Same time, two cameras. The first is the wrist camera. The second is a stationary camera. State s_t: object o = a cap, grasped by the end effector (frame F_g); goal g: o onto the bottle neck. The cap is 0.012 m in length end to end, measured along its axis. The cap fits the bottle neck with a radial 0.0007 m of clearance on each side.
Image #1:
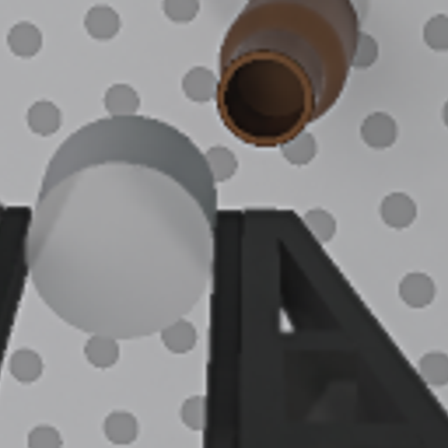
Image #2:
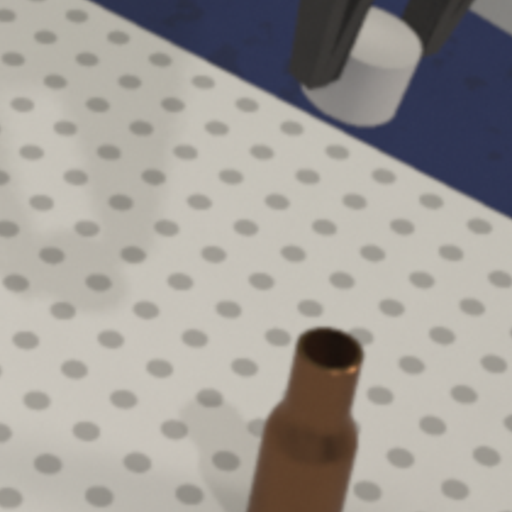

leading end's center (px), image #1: (129, 197)
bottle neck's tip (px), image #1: (264, 98)
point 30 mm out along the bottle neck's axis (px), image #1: (232, 159)
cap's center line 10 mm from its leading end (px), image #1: (121, 241)
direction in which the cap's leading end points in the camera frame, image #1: [0.01, -0.20, 0.98]
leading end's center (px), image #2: (347, 94)
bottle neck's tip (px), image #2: (330, 349)
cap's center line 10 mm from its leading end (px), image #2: (368, 46)
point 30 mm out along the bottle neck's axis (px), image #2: (359, 218)
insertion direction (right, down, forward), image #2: [-0.08, 0.80, 0.59]
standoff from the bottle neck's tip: 56.8 mm
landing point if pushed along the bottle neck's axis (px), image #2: (293, 351)
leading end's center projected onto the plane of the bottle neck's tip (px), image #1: (215, 73)
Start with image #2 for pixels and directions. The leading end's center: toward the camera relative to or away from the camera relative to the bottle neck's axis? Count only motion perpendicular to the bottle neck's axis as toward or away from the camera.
toward
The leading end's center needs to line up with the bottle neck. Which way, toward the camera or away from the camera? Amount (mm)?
away, 2.9 mm
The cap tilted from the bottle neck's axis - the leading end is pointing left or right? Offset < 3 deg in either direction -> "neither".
left
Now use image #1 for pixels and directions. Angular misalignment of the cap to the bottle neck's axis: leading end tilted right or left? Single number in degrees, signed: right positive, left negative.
-6.8
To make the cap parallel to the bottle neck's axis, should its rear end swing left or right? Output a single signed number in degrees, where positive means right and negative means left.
-6.8
